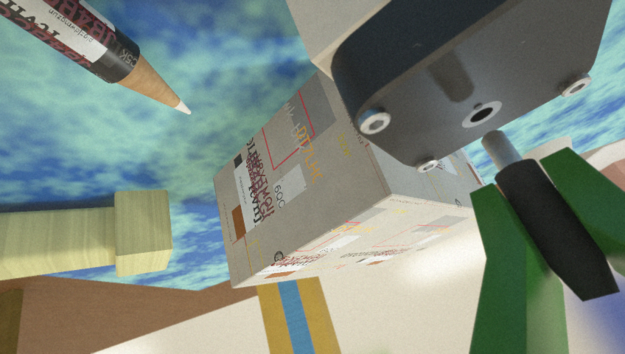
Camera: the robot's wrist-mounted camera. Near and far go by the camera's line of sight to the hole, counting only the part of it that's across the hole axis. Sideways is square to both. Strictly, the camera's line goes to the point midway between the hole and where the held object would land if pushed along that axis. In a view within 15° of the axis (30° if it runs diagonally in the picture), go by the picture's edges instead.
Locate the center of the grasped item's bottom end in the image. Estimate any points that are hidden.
[490, 135]
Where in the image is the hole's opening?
[481, 114]
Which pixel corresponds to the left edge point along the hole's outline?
[470, 121]
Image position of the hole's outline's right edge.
[492, 108]
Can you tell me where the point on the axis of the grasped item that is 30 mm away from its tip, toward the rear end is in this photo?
[566, 247]
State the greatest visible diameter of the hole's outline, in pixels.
26 px
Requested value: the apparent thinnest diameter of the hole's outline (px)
9 px
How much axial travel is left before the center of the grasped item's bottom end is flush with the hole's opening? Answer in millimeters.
6 mm
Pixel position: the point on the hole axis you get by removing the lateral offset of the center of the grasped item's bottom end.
[494, 133]
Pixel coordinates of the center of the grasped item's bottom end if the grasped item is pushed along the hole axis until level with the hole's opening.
[477, 116]
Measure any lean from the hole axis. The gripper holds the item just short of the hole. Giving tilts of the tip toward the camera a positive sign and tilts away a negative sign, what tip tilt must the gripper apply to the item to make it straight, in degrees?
+7°
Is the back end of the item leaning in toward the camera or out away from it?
toward
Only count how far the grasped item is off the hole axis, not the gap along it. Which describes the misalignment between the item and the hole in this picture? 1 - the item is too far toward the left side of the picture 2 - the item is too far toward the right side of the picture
1
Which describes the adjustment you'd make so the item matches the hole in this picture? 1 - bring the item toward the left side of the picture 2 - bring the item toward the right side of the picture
2
